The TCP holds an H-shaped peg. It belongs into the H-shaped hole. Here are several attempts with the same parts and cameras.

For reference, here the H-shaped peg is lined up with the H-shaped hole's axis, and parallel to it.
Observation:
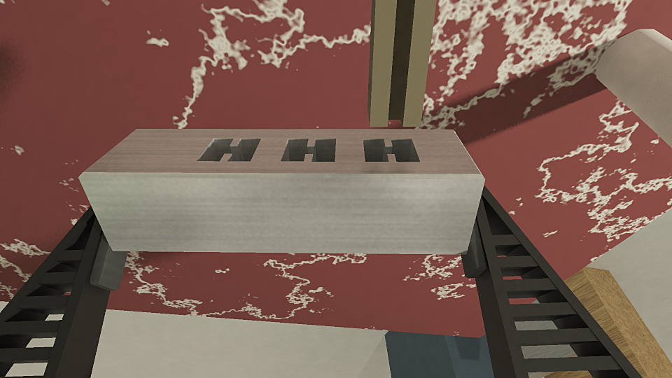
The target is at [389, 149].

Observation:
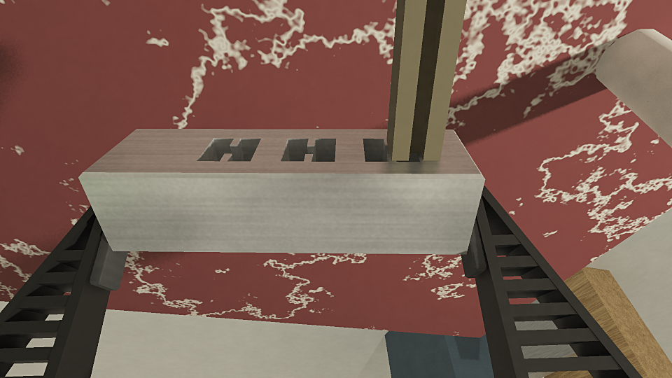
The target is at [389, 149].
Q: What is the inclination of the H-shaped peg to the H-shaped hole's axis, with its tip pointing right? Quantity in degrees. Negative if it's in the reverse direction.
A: 0.0

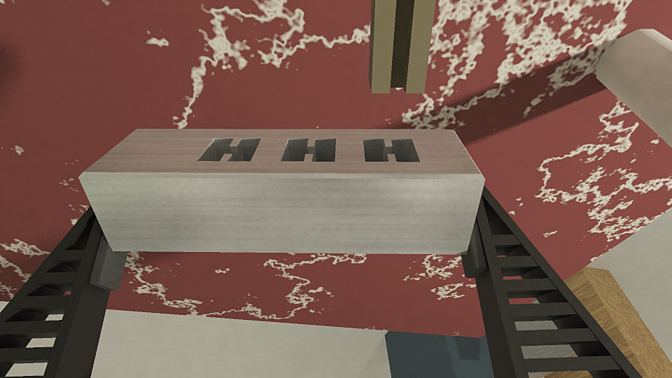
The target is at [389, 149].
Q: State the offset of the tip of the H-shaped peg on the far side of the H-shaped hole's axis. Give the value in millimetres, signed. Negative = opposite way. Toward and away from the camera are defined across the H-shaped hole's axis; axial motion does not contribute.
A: 0.5
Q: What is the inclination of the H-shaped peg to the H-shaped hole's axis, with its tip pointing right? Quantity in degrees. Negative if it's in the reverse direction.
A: 0.1

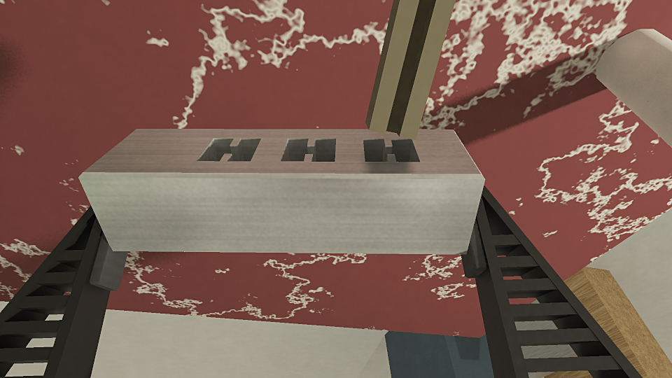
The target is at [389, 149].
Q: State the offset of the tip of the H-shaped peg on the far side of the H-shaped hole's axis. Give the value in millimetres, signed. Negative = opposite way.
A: 1.7
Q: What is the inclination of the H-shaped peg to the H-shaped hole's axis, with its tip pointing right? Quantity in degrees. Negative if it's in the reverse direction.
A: -10.0

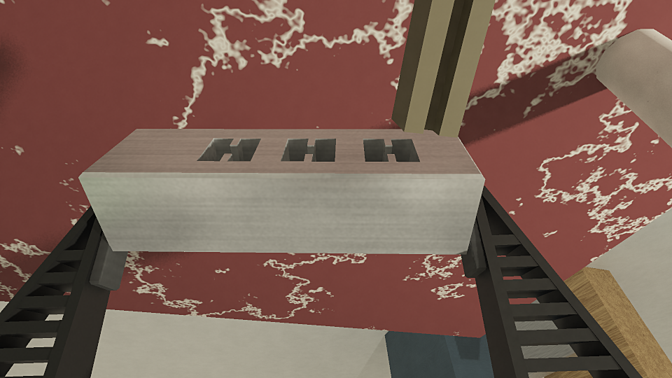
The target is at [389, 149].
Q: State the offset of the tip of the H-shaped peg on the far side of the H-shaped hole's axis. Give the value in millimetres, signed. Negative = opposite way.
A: -5.6
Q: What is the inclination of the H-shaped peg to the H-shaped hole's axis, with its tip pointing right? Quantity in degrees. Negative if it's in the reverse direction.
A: -6.1

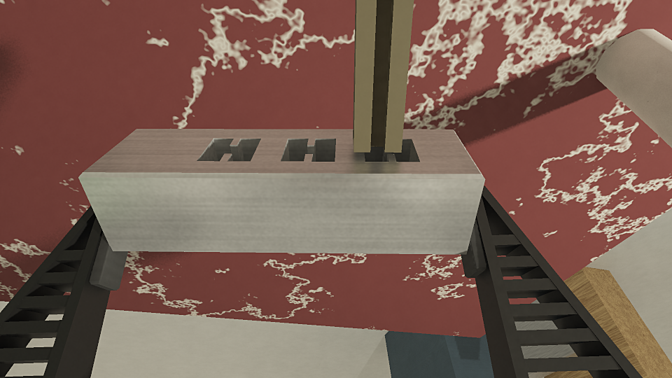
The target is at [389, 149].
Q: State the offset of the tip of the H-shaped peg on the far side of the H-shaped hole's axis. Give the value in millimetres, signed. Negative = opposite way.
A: 0.7
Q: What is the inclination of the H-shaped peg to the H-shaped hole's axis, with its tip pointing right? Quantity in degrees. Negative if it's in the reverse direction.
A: 0.6

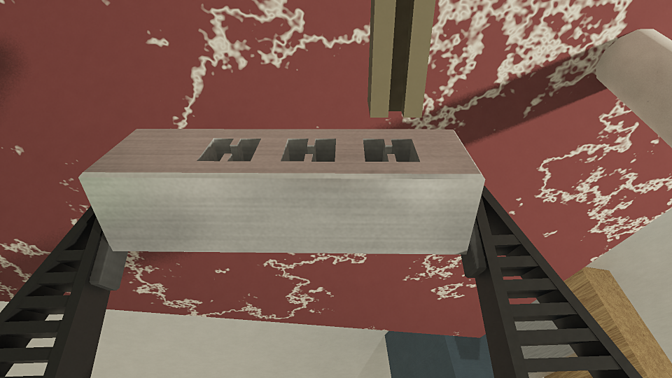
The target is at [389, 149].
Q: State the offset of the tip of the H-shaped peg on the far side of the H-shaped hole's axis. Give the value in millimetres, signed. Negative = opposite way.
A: 0.0
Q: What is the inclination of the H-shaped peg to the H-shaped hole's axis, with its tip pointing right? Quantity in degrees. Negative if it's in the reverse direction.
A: 0.3

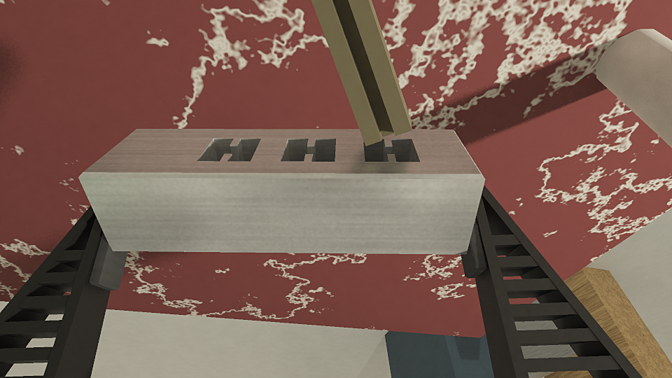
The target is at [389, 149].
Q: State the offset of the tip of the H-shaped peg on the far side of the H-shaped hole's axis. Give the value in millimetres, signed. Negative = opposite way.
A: 1.5
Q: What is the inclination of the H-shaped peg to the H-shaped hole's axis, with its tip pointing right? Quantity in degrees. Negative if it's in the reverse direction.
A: 23.3
